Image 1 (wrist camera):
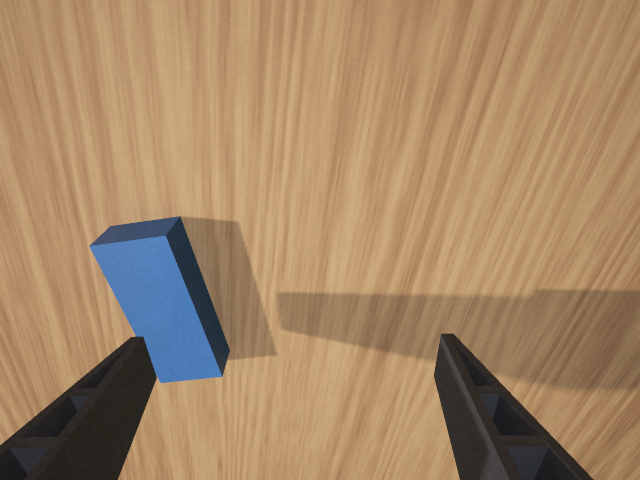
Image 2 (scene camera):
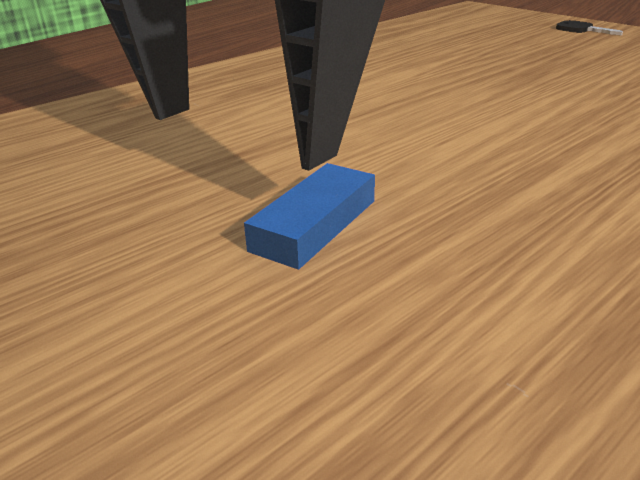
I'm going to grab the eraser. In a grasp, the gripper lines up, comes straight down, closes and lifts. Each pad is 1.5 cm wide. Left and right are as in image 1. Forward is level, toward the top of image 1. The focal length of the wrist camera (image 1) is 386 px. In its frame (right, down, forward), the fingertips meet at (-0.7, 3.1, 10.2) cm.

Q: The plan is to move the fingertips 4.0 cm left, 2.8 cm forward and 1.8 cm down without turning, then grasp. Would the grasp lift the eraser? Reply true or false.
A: true

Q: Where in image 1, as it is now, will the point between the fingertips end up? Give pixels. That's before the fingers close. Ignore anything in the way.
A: (145, 229)

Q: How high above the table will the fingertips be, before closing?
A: 0.6 cm

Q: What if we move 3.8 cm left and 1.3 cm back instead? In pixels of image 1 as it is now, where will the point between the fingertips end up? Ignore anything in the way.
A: (161, 387)

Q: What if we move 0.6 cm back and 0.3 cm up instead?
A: (292, 383)
